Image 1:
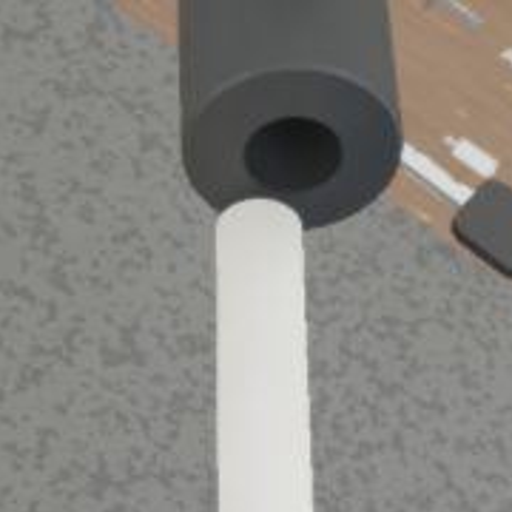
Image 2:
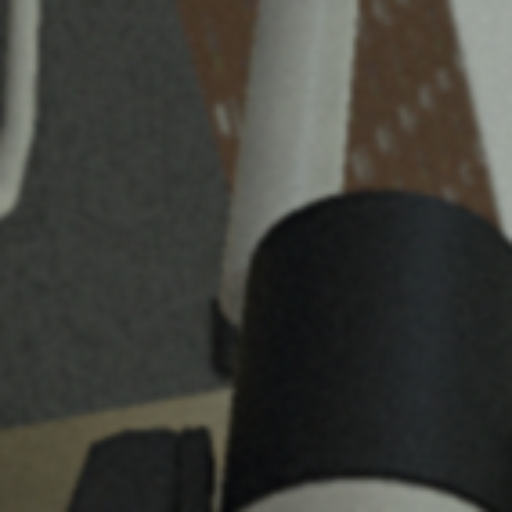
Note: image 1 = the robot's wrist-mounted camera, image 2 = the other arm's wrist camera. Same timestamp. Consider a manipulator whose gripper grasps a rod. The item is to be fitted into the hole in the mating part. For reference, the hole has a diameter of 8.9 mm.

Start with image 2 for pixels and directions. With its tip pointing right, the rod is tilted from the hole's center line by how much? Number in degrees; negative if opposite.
0
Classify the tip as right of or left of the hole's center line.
Left
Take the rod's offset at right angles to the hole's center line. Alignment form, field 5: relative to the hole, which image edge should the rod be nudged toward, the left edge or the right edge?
Right edge
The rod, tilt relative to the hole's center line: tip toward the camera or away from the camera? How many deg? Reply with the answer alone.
Toward, 1°
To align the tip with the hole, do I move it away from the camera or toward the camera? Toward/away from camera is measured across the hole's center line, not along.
Toward
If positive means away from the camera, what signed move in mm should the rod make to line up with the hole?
-4.0 mm
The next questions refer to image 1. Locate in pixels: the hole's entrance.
(293, 155)
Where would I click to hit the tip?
(258, 224)
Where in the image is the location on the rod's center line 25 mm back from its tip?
(264, 448)
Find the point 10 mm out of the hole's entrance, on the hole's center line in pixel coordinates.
(299, 243)
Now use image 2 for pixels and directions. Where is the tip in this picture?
(274, 309)
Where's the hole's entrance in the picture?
(389, 285)
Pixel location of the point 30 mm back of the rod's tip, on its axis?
(305, 29)
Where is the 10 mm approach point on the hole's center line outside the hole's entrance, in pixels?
(396, 180)
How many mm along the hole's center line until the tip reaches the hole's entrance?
0.2 mm
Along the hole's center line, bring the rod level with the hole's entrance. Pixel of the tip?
(274, 311)
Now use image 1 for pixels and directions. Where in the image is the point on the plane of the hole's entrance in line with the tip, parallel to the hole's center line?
(258, 223)
